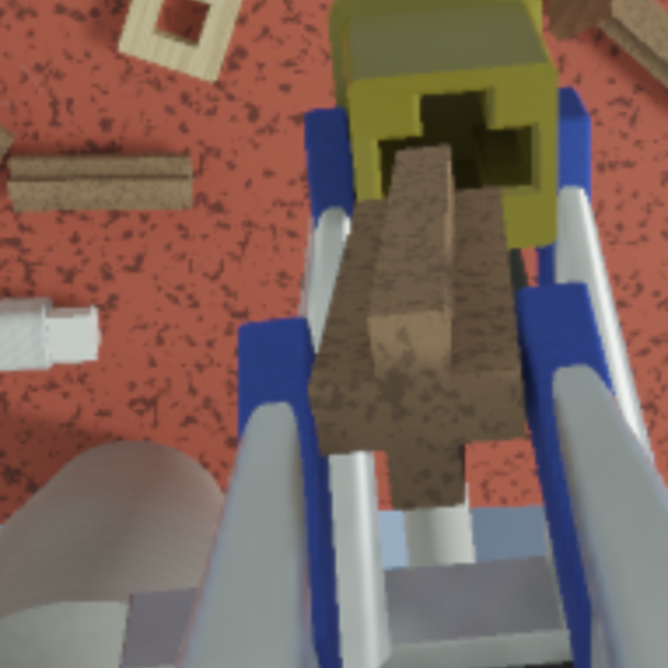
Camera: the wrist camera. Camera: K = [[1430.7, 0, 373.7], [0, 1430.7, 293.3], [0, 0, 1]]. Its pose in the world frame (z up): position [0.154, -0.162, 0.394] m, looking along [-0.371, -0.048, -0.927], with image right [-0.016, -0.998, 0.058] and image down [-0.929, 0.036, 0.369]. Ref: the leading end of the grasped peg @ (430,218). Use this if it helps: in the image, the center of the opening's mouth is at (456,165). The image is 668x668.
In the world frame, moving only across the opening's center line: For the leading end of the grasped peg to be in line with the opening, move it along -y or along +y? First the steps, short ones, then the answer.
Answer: Move right ≈ 3.9 mm, along [0.20, -0.98, 0.04]
Move to the far side ≈ 1.8 mm, along [-0.96, -0.20, -0.17]
y: 3.9 × -0.98 + 1.8 × -0.2 = -4.2 mm
Answer: -y

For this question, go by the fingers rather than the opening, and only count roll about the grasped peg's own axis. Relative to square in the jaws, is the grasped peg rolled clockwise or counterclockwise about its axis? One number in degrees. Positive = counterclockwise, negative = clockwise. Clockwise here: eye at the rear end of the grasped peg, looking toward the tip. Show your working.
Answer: Across its tip, its midline runs from (358,225) to (503,210)
Square in the fingers, that would run from (358,226) to (503,210)
So it's rolled about 0°
Answer: 0

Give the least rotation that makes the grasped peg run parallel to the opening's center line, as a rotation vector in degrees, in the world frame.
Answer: [6, -13, 1]

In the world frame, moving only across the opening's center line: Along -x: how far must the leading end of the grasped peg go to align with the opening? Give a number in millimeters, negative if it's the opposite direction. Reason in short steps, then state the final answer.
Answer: Move right ≈ 3.9 mm, along [0.20, -0.98, 0.04]
Move to the far side ≈ 1.8 mm, along [-0.96, -0.20, -0.17]
x: 3.9 × 0.2 + 1.8 × -0.96 = -0.9 mm
Answer: +0.9

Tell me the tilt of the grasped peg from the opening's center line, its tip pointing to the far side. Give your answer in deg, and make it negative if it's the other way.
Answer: +14

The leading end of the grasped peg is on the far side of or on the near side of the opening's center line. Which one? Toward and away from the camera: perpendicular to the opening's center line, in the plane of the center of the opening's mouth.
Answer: near side

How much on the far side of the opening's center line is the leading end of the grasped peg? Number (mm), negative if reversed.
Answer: -1.8

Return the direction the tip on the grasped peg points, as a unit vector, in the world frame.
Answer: [-0.05, -0.11, -0.99]

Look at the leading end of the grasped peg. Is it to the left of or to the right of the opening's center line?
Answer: left

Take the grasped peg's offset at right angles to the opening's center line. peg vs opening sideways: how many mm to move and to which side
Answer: 3.9 mm, right

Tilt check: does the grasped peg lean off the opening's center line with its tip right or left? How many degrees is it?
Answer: right, 4 degrees

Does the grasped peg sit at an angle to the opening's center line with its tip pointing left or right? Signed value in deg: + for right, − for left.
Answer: +4

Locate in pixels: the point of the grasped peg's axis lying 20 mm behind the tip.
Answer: (426,280)

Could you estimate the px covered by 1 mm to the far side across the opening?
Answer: 8.0

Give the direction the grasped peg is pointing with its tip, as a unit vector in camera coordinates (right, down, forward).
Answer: [0.06, -0.33, 0.94]

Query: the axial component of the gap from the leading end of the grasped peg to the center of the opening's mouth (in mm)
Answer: 13.5 mm

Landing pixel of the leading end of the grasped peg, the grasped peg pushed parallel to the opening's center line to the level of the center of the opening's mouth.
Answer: (419,159)
